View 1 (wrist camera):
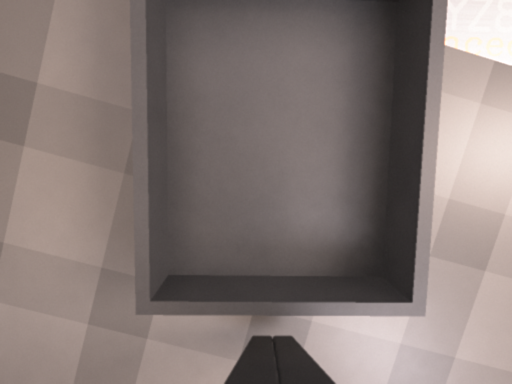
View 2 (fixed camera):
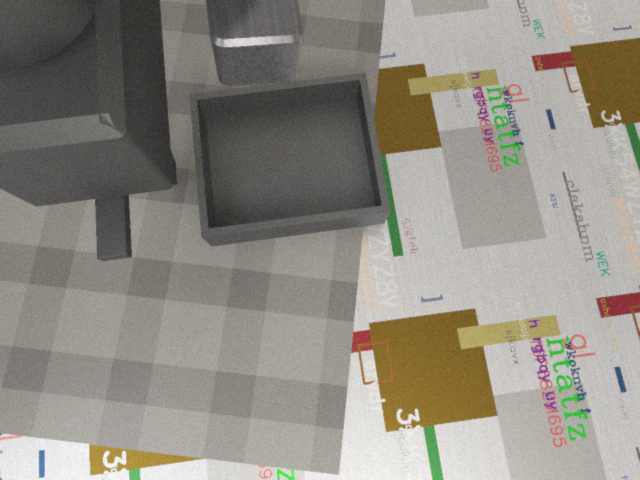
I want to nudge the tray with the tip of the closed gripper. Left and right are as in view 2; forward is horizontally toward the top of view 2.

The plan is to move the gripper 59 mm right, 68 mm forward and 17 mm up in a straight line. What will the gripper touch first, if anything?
The tray
